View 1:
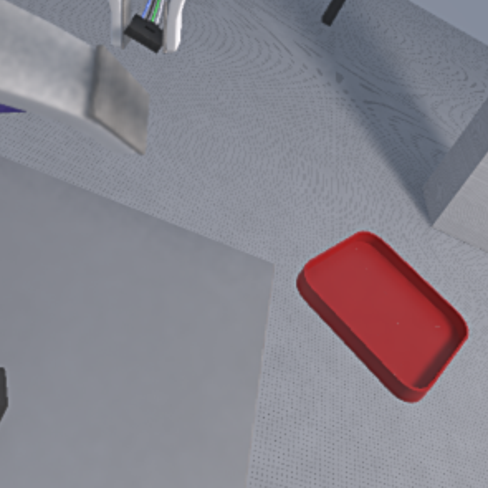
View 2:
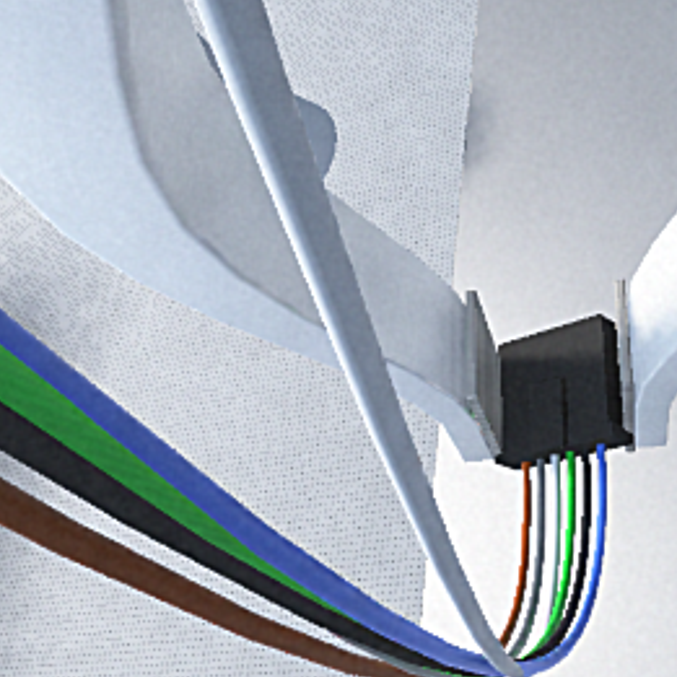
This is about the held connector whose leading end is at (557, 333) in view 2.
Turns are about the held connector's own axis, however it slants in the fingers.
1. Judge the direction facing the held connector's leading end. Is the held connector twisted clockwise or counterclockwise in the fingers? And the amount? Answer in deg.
Clockwise, 29°
